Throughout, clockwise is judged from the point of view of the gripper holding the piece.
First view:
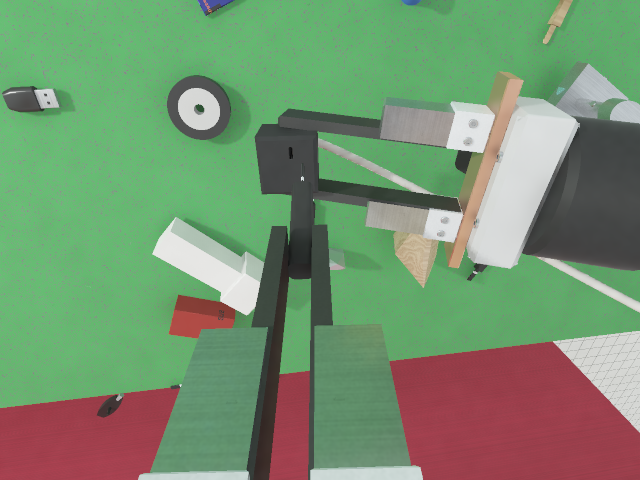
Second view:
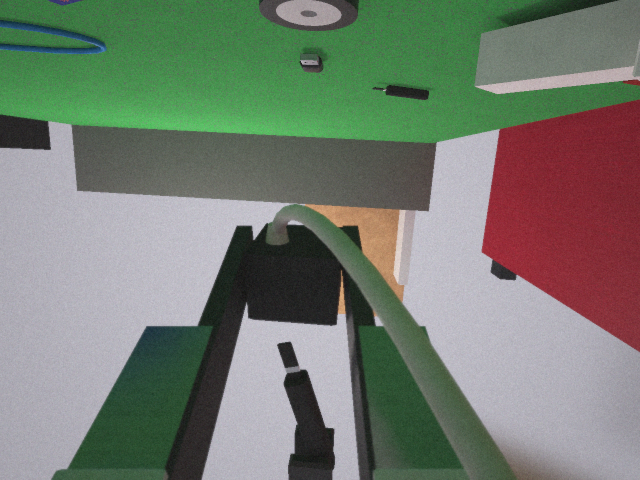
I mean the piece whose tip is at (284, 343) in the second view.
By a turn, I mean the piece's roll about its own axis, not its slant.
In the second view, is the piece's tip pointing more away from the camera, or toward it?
Toward
